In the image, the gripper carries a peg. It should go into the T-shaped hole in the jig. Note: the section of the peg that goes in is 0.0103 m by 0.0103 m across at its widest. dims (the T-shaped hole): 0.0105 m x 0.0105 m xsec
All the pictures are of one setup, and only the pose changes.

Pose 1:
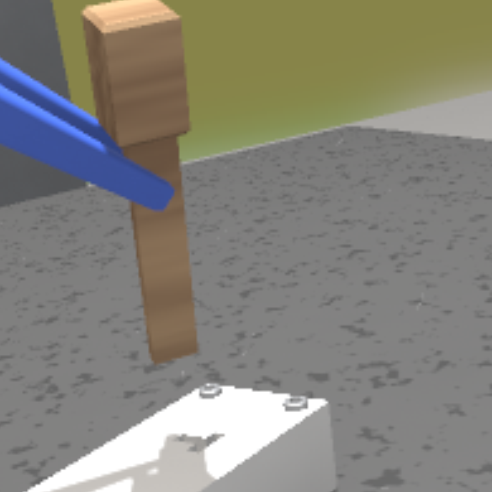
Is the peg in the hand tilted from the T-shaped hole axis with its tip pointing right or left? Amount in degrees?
Left, 2.6°
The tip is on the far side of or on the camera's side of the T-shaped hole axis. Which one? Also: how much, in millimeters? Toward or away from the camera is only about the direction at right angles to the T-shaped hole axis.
Far side, 4.8 mm
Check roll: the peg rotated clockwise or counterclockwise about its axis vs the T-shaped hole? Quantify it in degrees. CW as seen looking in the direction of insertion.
Clockwise, 32.5°
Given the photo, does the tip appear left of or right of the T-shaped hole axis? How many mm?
Left, 2.4 mm
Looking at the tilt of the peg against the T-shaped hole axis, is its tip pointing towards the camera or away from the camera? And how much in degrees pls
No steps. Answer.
Away, 15.1°
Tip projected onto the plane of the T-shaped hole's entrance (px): (183, 433)
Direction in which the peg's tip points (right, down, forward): [0.09, 0.76, 0.65]
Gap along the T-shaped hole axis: 21.3 mm

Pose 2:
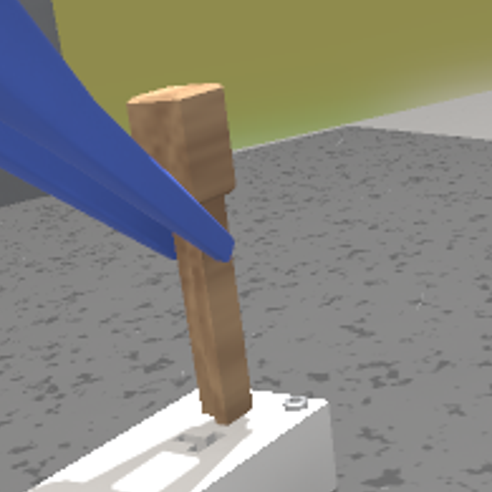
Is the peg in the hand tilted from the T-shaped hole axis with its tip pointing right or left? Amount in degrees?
0.0°
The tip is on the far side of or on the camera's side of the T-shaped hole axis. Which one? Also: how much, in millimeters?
Far side, 7.6 mm
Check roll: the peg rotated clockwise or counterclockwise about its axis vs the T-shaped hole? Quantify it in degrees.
0.0°
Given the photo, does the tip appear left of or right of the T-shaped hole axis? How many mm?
Right, 7.3 mm
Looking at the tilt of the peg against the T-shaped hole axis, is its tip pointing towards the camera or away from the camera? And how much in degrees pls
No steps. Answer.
0.0°
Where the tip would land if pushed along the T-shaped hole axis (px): (224, 422)
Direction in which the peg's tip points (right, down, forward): [0.16, 0.89, 0.43]
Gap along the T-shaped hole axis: 2.0 mm

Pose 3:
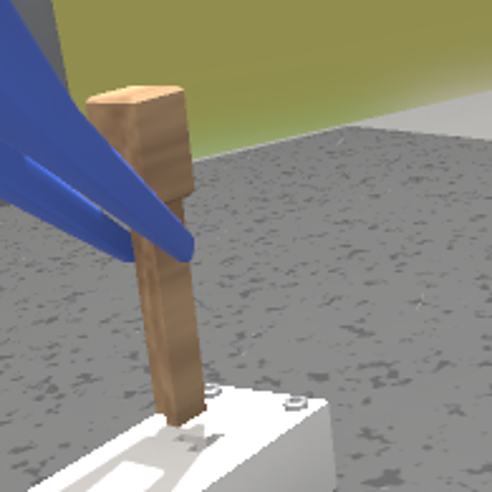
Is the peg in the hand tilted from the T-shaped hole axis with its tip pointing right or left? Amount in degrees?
Left, 2.1°
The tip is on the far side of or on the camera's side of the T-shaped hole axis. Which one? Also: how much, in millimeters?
Far side, 8.6 mm
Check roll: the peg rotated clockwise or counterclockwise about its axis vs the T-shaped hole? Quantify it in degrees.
Clockwise, 2.9°
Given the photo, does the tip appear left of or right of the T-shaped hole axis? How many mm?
Left, 3.3 mm
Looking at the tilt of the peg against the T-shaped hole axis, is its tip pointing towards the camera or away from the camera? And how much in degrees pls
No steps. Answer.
Away, 2.2°
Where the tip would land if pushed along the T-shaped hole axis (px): (178, 428)
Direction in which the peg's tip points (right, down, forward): [0.12, 0.88, 0.46]
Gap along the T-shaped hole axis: 3.4 mm

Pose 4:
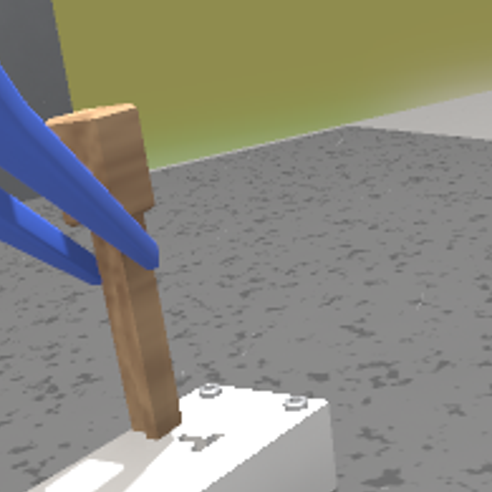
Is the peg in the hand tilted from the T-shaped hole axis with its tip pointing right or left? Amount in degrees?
Right, 0.9°
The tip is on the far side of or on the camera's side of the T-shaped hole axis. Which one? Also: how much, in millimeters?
Far side, 9.3 mm
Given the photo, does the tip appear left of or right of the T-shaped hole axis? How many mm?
Left, 9.2 mm
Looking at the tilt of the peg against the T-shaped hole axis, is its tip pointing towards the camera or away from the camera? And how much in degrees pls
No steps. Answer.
Towards, 2.1°
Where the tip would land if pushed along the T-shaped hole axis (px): (154, 431)
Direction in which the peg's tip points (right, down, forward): [0.17, 0.90, 0.39]
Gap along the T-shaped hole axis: 0.4 mm

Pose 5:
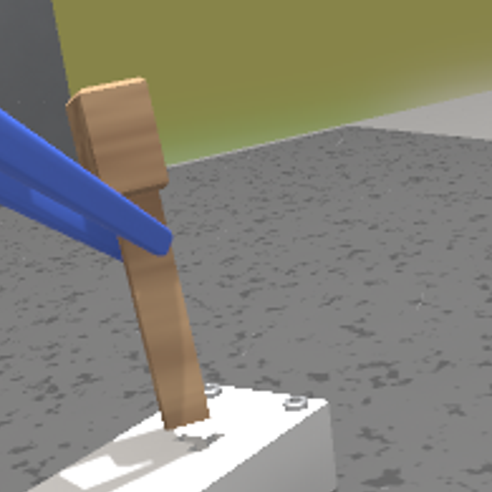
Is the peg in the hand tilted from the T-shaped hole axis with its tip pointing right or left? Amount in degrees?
Right, 3.7°
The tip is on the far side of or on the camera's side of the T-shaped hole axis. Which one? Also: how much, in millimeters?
Camera's side, 2.4 mm
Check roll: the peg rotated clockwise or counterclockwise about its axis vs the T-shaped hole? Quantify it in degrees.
Clockwise, 30.1°
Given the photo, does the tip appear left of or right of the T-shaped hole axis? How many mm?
Left, 2.1 mm
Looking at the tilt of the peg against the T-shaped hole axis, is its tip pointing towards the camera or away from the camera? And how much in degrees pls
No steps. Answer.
Towards, 11.7°
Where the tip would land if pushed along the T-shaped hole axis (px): (186, 445)
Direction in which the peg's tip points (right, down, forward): [0.23, 0.95, 0.23]
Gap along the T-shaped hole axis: 5.8 mm

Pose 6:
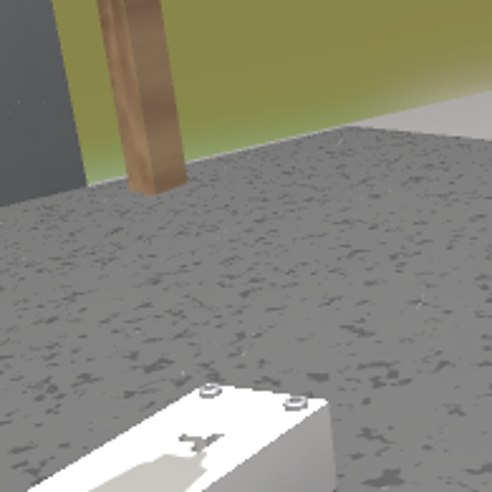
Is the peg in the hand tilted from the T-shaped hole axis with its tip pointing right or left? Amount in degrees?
0.0°
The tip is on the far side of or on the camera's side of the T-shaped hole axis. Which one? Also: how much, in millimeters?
0.0 mm
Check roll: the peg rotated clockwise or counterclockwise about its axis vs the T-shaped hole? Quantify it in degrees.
0.0°
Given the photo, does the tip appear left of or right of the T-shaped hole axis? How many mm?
0.0 mm
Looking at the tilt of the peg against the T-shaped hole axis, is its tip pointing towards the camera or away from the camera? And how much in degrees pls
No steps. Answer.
0.0°
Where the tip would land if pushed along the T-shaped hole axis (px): (195, 439)
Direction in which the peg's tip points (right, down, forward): [0.16, 0.89, 0.43]
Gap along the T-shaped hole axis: 57.0 mm

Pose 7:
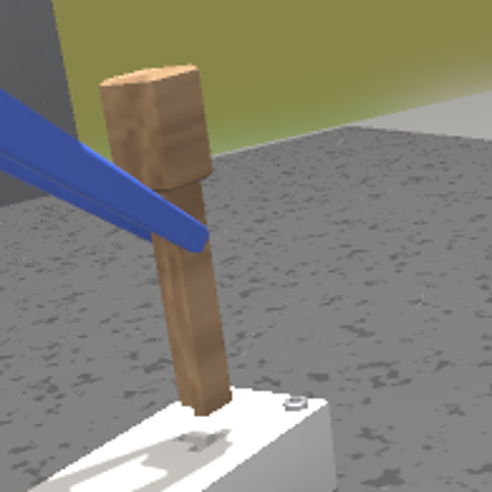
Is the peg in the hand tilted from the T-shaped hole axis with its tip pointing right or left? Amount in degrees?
0.0°
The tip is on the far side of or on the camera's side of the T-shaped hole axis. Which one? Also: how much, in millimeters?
Far side, 3.3 mm
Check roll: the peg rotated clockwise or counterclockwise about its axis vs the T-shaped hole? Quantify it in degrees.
Counterclockwise, 0.2°
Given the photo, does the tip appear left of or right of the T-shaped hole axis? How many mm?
Right, 2.7 mm
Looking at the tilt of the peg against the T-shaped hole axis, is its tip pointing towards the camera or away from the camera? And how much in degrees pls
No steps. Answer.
0.0°
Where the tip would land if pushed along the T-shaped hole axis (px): (206, 432)
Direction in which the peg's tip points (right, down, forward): [0.16, 0.89, 0.43]
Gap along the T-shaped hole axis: 6.5 mm

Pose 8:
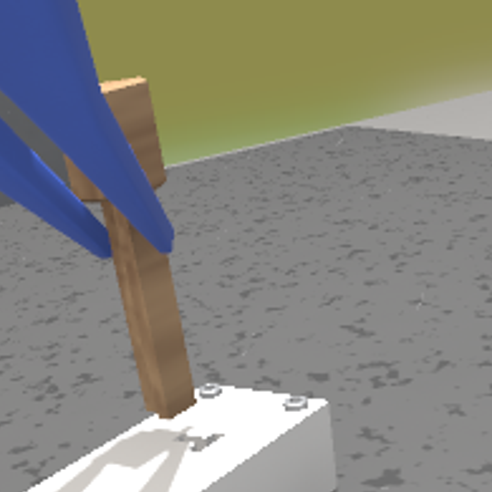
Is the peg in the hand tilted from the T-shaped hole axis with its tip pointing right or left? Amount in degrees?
Right, 1.7°
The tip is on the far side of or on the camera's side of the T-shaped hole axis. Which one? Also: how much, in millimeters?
Far side, 8.2 mm
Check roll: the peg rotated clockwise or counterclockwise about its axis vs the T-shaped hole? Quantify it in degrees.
Counterclockwise, 0.1°
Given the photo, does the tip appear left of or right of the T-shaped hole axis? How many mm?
Left, 5.4 mm
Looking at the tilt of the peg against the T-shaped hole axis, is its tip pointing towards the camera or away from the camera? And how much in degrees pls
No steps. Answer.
Towards, 1.5°
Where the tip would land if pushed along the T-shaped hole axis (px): (170, 430)
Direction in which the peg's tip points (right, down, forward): [0.19, 0.90, 0.40]
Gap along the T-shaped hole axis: 5.2 mm
